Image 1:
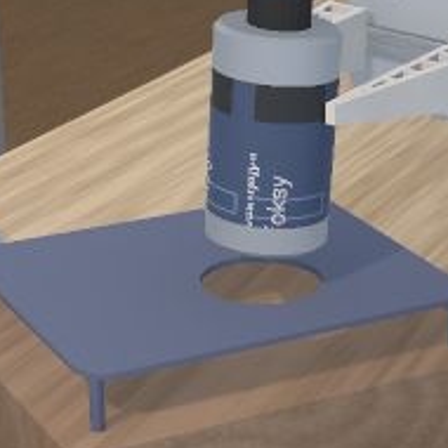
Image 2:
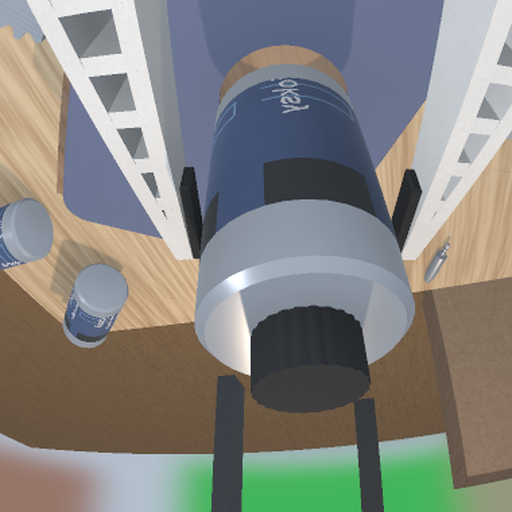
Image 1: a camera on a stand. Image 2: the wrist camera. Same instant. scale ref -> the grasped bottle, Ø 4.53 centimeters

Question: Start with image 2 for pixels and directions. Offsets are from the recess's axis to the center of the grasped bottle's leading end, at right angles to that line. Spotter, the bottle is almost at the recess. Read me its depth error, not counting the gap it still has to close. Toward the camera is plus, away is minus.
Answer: +1.9 mm
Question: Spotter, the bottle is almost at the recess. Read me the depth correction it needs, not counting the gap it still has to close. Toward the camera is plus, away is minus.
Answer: -1.9 mm
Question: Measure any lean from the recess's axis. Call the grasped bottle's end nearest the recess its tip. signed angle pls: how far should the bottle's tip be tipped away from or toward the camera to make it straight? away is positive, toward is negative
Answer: -3°
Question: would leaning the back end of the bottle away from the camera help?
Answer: yes
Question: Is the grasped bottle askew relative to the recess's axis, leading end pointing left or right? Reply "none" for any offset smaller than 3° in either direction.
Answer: none
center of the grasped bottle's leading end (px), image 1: (265, 237)
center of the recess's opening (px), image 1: (262, 279)
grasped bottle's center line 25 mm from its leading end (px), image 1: (269, 173)
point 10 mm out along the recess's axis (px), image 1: (262, 254)
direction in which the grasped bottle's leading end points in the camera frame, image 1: [-0.10, 0.89, 0.44]
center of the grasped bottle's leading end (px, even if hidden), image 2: (285, 123)
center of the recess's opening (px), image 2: (283, 103)
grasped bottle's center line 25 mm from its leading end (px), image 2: (290, 169)
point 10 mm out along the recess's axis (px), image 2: (284, 118)
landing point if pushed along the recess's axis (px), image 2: (284, 98)
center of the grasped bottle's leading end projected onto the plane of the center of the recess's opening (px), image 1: (265, 278)
